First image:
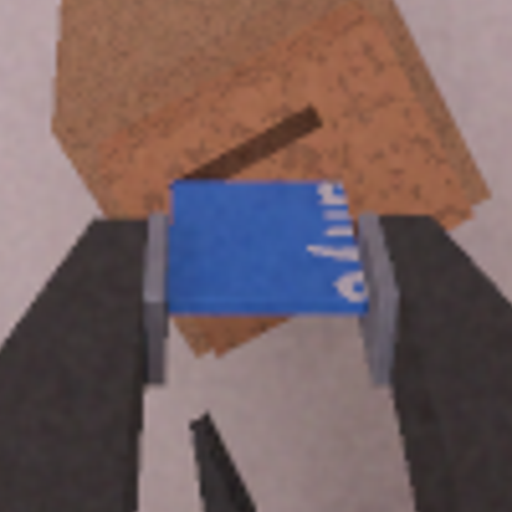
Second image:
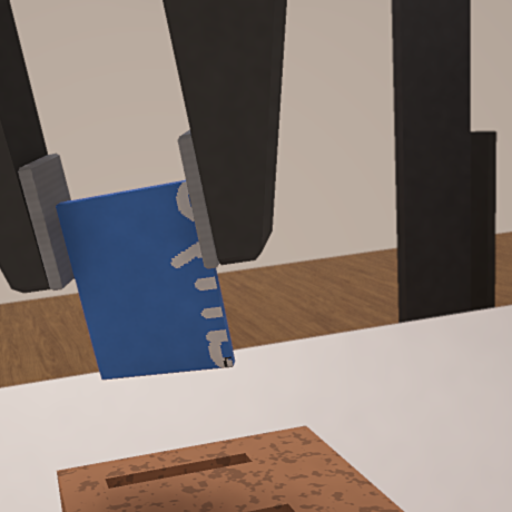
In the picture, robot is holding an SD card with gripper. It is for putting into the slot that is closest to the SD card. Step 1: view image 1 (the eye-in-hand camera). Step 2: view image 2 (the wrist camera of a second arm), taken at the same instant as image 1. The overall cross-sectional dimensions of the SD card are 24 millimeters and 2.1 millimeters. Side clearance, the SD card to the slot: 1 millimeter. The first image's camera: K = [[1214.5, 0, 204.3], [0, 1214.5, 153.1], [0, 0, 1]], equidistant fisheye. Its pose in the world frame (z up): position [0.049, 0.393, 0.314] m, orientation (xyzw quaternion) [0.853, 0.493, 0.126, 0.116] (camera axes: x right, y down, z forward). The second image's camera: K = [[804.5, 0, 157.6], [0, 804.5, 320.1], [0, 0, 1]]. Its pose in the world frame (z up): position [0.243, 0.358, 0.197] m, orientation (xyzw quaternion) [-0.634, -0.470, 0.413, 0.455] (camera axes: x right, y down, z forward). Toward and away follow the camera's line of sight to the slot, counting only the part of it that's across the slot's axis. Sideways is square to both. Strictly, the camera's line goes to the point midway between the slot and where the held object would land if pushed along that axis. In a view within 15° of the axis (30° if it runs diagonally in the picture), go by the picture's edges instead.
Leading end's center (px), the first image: (257, 188)
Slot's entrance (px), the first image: (245, 155)
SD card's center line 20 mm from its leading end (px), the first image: (263, 258)
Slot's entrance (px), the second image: (179, 470)
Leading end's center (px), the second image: (167, 371)
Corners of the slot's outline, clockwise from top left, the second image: (104, 478), (245, 453), (252, 461), (108, 488)
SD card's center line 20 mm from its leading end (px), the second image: (141, 262)
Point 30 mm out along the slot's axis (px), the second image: (163, 306)
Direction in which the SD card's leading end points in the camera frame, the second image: [0.22, 0.93, 0.31]
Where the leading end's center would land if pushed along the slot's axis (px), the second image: (176, 467)
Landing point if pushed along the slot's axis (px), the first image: (241, 148)
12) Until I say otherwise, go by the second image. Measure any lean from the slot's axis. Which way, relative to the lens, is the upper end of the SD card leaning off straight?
Toward the lens
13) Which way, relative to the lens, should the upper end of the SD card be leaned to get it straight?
Away from the lens
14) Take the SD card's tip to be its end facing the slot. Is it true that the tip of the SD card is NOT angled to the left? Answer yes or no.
yes
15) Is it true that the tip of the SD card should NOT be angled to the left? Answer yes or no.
no
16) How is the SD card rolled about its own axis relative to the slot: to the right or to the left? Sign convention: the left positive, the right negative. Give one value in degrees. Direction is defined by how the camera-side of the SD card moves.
29
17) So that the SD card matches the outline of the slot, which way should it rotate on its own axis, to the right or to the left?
Right
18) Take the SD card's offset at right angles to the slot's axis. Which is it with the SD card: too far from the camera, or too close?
Too far from the camera, 1.4 mm.
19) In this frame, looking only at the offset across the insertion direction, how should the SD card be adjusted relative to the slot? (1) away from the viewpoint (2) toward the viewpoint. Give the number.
2
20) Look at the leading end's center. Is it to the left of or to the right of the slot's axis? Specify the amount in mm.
Left, 0.4 mm
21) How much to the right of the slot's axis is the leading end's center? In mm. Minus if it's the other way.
-0.4
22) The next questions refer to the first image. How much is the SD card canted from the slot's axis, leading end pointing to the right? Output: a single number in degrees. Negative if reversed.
7
